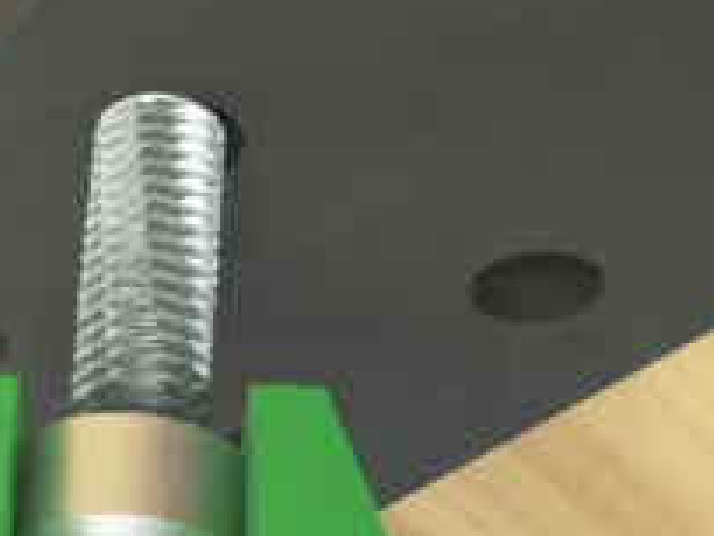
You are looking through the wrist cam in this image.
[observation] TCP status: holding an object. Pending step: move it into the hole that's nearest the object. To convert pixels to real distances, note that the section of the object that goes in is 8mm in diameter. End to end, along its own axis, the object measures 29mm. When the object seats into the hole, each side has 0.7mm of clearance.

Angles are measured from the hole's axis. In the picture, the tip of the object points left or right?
right
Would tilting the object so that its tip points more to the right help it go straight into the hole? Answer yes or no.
no
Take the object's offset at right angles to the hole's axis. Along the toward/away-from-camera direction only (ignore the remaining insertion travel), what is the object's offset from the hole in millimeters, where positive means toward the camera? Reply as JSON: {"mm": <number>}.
{"mm": 2.0}
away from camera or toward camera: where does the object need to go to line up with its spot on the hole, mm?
away from camera, 2.0 mm
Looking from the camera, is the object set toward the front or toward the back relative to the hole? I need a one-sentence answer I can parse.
It is set toward the front.
